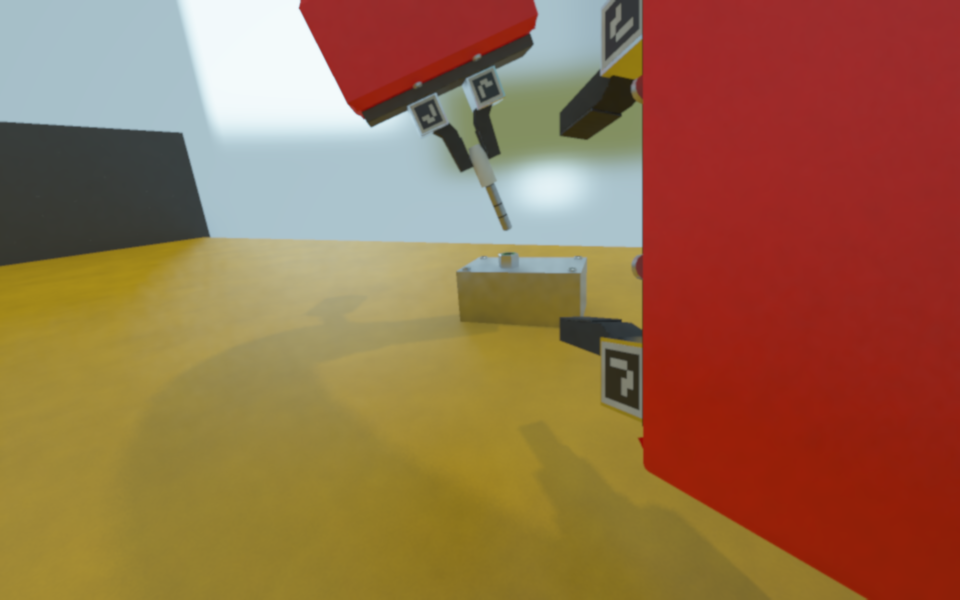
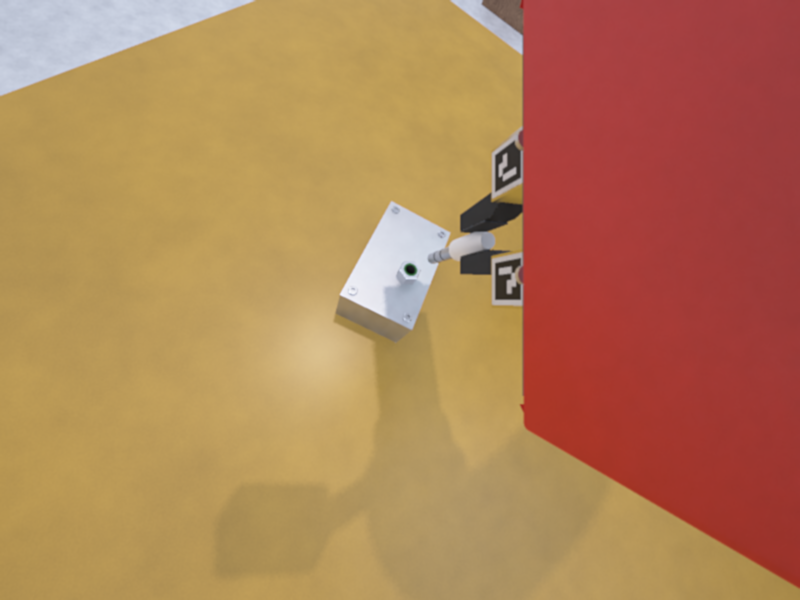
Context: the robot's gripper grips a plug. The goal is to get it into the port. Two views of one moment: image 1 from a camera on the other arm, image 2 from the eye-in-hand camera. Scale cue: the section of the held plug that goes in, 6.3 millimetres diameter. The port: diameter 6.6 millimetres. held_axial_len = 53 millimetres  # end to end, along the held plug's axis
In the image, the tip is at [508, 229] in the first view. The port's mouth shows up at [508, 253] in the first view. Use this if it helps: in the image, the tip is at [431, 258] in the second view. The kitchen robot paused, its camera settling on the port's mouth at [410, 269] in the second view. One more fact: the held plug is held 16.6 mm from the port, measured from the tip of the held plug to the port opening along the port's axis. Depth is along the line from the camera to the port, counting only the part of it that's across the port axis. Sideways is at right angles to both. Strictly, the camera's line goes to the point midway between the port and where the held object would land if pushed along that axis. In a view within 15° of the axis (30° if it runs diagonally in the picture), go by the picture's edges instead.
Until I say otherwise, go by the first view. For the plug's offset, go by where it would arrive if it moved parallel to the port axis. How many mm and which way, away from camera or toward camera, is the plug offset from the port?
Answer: 7.3 mm toward the camera.
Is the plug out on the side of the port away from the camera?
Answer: No
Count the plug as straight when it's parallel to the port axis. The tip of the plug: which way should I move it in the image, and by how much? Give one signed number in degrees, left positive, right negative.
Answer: 20°
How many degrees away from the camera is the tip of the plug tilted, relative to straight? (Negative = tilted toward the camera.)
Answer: 6°
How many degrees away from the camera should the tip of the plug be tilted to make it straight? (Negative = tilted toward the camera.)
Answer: -6°
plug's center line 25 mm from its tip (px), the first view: [492, 192]
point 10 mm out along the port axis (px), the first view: [507, 238]
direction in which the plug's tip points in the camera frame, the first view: [0.40, 0.85, 0.34]
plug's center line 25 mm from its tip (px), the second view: [453, 251]
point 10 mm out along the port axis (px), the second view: [415, 261]
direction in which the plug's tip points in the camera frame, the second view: [-0.31, 0.00, 0.95]
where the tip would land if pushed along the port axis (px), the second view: [421, 271]
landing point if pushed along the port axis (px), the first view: [509, 255]
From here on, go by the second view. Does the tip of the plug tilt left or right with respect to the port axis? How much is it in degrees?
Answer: 14 degrees left
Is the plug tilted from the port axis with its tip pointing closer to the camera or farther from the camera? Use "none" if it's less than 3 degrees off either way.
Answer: farther
